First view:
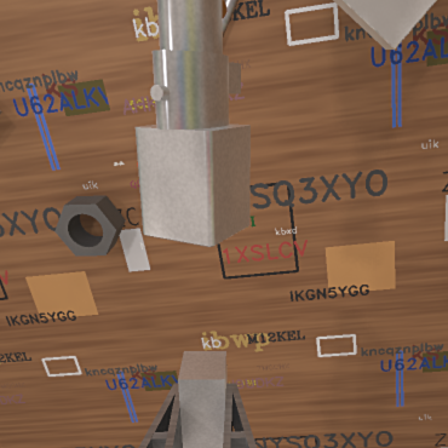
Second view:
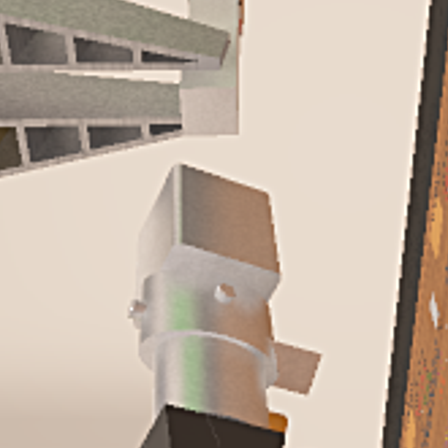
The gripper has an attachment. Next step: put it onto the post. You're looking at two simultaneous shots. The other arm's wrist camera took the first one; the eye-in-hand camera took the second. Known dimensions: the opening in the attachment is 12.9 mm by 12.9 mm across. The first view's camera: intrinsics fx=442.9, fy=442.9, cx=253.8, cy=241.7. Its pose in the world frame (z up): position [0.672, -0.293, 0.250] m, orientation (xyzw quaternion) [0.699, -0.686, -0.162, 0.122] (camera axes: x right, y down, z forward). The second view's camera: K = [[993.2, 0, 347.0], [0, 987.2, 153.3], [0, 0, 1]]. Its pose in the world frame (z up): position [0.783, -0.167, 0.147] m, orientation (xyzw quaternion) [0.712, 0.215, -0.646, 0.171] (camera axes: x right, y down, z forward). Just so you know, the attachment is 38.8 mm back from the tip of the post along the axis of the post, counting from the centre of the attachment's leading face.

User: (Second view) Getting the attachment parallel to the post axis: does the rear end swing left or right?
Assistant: left
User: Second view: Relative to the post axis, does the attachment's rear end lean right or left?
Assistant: right
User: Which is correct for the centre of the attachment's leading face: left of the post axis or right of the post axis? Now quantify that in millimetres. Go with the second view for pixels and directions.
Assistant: right, 0.3 mm
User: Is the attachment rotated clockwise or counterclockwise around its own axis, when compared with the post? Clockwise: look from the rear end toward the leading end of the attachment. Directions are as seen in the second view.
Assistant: clockwise
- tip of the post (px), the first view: (203, 364)
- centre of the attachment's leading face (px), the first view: (198, 230)
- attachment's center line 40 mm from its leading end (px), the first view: (192, 46)
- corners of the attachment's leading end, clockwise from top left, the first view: (140, 235), (187, 215), (251, 225), (212, 248)
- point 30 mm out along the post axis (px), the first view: (198, 263)
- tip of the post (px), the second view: (209, 112)
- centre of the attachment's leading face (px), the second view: (203, 216)
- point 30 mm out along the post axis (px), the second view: (203, 189)
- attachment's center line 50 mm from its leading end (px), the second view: (212, 420)
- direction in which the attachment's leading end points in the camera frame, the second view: [-0.15, -0.53, 0.84]
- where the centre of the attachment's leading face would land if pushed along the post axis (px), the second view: (210, 113)
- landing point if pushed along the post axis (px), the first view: (204, 363)
